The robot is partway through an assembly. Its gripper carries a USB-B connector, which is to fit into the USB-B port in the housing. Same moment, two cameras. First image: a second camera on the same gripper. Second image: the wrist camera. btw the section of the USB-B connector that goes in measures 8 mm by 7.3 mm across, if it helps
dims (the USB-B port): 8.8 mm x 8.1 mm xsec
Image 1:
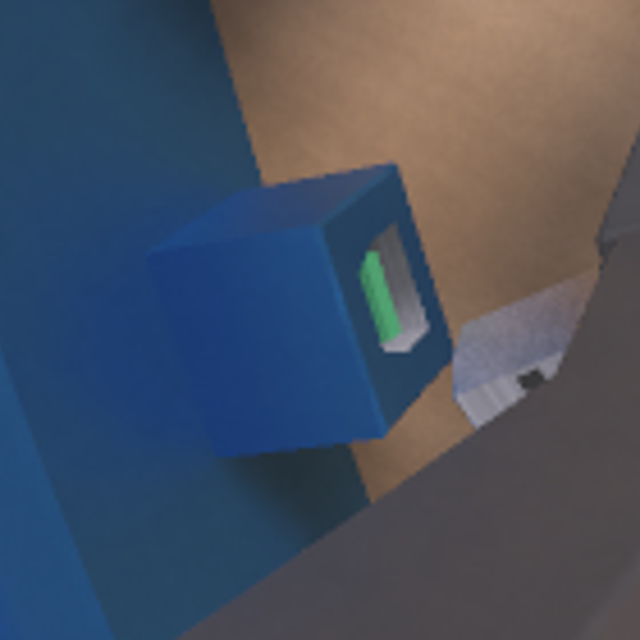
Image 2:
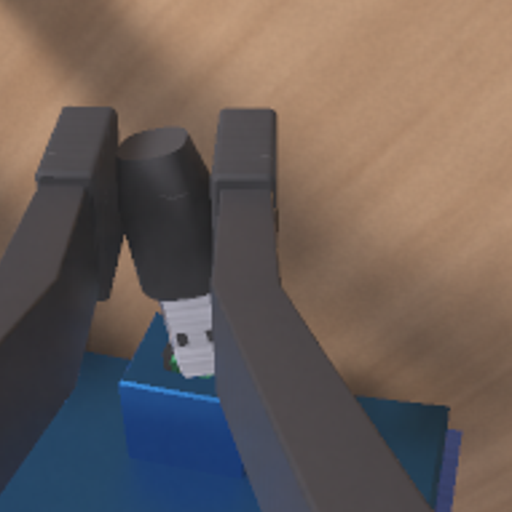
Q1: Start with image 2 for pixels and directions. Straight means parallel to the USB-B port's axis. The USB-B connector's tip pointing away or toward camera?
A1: toward
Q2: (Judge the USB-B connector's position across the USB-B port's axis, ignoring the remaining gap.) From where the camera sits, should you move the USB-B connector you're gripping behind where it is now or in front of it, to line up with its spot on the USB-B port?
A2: Behind
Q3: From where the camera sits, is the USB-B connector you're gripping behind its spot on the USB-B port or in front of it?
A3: In front
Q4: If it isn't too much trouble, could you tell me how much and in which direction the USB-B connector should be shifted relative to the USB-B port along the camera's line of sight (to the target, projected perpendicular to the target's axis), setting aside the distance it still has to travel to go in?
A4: 11 mm away from the camera
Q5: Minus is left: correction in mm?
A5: -2 mm
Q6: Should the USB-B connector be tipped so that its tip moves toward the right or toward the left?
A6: Its tip should move toward the left.
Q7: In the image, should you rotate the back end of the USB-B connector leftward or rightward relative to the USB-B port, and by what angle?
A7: Rightward, 10°
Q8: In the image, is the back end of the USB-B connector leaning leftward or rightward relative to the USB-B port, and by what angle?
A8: Leftward, 10°
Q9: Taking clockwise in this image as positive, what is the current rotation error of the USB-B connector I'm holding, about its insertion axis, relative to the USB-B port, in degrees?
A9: -12°
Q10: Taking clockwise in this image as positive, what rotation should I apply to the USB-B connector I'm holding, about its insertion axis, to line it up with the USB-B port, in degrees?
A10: +12°
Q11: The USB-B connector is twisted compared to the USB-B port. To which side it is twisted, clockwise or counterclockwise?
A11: Counterclockwise
